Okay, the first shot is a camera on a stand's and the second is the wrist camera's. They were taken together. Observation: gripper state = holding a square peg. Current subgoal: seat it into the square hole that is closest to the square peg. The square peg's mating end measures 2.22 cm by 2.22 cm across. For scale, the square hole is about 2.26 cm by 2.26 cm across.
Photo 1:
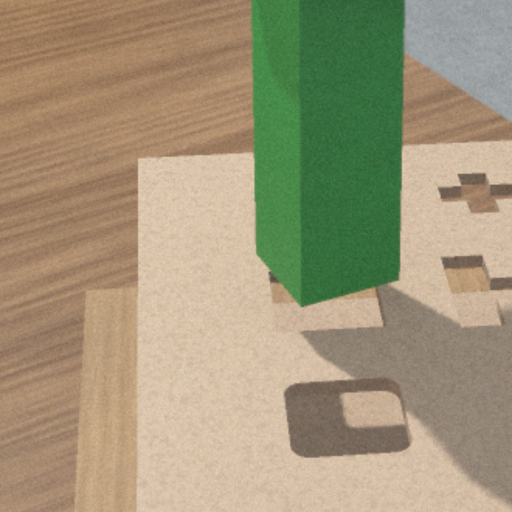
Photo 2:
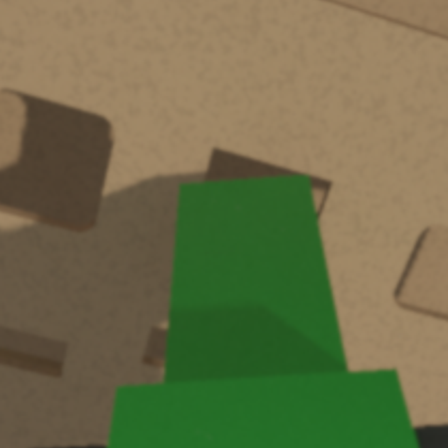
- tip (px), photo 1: (326,266)
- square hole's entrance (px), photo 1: (325,297)
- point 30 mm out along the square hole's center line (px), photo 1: (325,172)
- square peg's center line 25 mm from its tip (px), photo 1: (326,160)
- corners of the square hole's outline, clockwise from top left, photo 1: (268,271), (372,265), (386,326), (275,332)
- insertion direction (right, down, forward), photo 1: [0.00, 0.93, 0.38]
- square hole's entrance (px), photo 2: (254,221)
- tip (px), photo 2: (247,239)
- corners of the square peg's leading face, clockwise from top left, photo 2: (179,183), (308,174), (310,291), (191,299)
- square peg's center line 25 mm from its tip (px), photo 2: (251,306)
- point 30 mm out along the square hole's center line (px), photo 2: (260,297)
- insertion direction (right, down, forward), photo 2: [0.00, -0.61, 0.79]
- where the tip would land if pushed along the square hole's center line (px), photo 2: (246,219)
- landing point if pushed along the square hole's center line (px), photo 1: (326,302)
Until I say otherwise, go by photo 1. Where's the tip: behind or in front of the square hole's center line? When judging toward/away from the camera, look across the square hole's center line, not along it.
in front
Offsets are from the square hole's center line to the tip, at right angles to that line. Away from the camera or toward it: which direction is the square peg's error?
Toward the camera.
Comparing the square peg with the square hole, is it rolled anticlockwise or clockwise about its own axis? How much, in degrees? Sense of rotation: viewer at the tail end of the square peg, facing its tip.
20 deg anticlockwise
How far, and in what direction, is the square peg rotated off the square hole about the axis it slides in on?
20 degrees counterclockwise
